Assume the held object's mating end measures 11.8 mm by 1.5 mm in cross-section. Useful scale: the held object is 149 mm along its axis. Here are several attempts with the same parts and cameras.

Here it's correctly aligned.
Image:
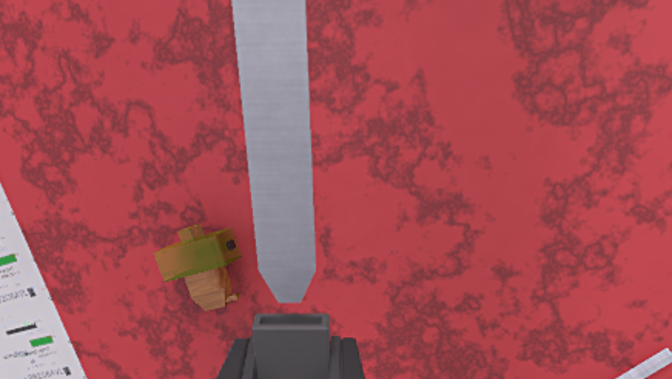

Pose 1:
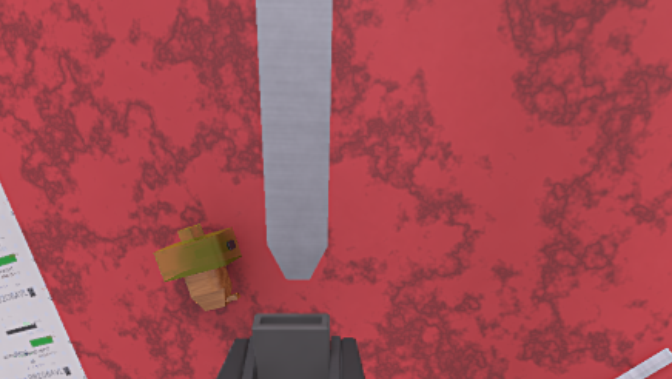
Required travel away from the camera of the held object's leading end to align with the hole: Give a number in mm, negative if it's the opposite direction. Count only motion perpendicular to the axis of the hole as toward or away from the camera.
2.1
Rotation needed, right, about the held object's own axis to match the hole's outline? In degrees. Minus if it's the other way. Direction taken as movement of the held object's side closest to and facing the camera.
0
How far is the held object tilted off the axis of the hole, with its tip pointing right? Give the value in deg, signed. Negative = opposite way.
-2
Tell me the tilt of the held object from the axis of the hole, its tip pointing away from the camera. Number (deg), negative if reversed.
3
